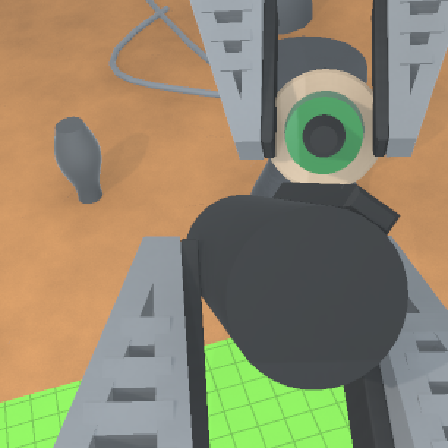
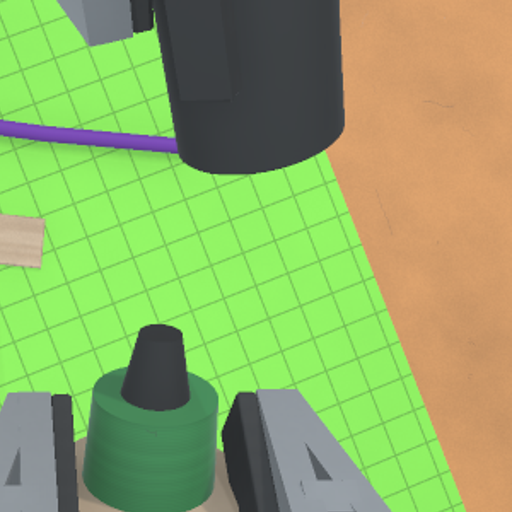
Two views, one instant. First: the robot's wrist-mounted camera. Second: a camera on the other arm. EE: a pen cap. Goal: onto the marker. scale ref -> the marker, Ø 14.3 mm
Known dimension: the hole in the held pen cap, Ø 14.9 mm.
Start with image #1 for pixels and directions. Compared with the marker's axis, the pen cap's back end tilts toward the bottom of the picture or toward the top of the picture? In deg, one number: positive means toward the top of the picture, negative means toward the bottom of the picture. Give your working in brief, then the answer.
Leading end at (242, 253)
30 mm back along its center line: (289, 281)
If it were straight, that would be at (213, 317)
The difference has a component of 35.9 px toward the top of the picture
At about 8.86 px/mm, that's 35.9 / 8.86 = 4.1 mm
Its back end leans asin(4.1 / 30) = 8° that way, so its leading end points toward the bottom of the picture
Final answer: 8

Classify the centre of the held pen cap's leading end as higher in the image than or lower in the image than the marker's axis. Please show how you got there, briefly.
Leading end at (242, 253), marker at (323, 139)
Gap along the axis ≈ 15.6 mm
Pushed straight on, it lands at (252, 231)
Its miss has a component of 93.2 px toward the bottom of the picture
Scale that way ≈ 6.1 px/mm
Offset = 93.2 / 6.1 = 15.3 mm
Final answer: lower

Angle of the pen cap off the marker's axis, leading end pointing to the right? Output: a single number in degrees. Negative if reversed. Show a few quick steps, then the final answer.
Leading end at (242, 253)
30 mm back along its center line: (289, 281)
If it were straight, that would be at (213, 317)
The difference has a component of 74.2 px to the right
At about 9.25 px/mm, that's 74.2 / 9.25 = 8.0 mm
Its back end leans asin(8.0 / 30) = 15° that way, so its leading end points to the left
Final answer: -15

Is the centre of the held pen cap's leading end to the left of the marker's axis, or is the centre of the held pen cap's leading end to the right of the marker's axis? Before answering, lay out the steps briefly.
Leading end at (242, 253), marker at (323, 139)
Gap along the axis ≈ 15.6 mm
Pushed straight on, it lands at (252, 231)
Its miss has a component of 68.8 px to the left
Scale that way ≈ 6.17 px/mm
Offset = 68.8 / 6.17 = 11.2 mm
Final answer: left
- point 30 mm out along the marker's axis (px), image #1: (323, 161)
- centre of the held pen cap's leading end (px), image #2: (259, 138)
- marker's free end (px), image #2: (160, 333)
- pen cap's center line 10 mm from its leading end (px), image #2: (248, 42)
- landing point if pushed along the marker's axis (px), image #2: (240, 276)

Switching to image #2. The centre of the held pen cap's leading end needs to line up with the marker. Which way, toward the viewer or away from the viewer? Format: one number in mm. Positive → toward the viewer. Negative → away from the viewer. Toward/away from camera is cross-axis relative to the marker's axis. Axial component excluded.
17.3

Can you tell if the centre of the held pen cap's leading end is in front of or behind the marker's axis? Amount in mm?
behind, 17.3 mm
